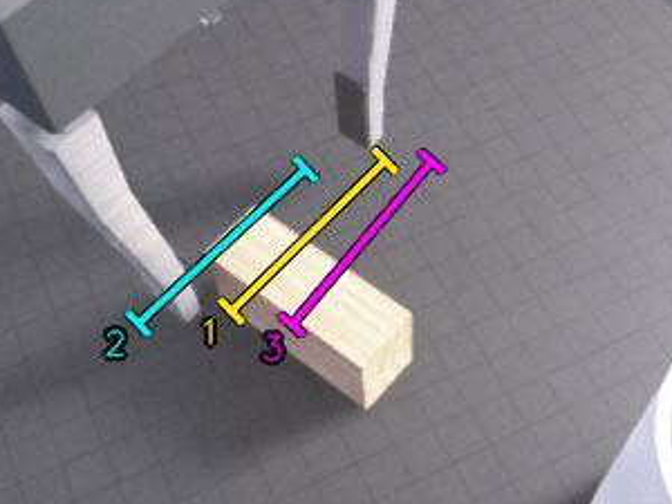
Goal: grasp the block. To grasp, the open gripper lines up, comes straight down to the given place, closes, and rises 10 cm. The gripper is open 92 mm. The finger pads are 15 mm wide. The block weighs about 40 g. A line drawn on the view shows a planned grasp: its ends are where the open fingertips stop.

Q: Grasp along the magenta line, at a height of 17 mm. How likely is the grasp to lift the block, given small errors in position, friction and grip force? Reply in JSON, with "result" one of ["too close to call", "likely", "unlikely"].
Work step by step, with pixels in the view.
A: Open fingertips: (291, 324) and (431, 161)
Way in: a finger hits the block at (298, 314).
Answer: {"result": "unlikely"}
